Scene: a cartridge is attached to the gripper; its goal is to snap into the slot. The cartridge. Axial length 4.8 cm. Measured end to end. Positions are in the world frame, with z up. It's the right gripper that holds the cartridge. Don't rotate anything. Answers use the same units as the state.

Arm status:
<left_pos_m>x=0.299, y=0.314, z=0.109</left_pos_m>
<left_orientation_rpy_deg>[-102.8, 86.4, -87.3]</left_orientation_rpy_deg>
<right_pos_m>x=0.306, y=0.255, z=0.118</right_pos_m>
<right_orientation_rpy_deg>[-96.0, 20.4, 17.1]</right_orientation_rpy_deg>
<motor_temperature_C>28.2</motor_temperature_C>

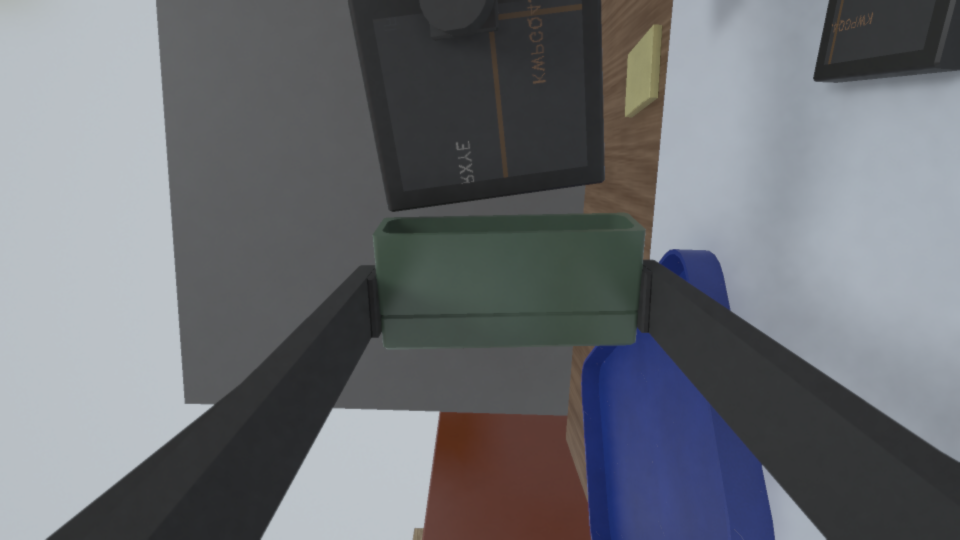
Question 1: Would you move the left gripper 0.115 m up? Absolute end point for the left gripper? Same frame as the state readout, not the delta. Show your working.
Now at x=0.299, y=0.314, z=0.109
Move by x=0.000, y=0.000, z=0.115
x: 0.299 + 0.000 = 0.299
y: 0.314 + 0.000 = 0.314
z: 0.109 + 0.115 = 0.224
So: x=0.299, y=0.314, z=0.224
